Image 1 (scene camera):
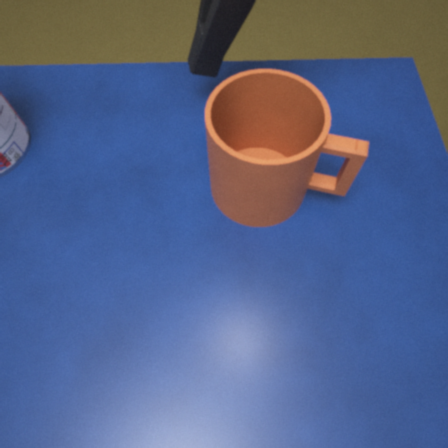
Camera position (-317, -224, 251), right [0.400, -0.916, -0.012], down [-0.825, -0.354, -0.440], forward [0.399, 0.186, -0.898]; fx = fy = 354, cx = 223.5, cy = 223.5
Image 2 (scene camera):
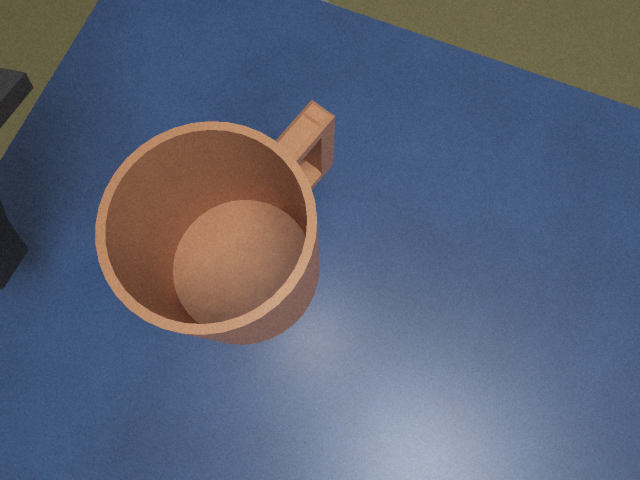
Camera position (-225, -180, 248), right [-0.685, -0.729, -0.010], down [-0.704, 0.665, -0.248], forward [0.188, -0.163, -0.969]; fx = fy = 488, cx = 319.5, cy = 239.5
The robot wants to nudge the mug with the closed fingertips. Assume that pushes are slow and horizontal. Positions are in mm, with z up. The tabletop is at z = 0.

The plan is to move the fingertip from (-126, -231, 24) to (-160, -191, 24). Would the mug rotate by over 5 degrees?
No.

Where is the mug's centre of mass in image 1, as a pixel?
(269, 161)
